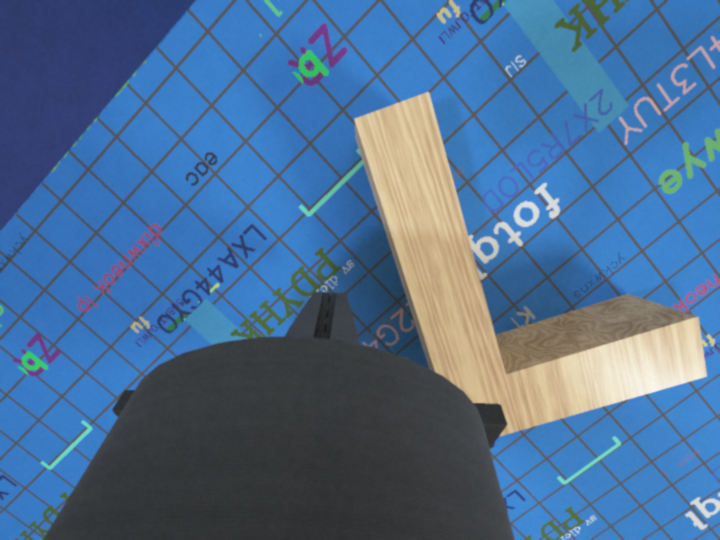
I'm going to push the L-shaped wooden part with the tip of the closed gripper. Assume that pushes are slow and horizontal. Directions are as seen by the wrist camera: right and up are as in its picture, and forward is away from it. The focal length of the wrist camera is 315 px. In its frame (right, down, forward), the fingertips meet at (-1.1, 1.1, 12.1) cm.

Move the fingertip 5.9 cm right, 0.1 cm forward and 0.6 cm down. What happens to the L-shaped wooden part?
It slides along with almost no turn.
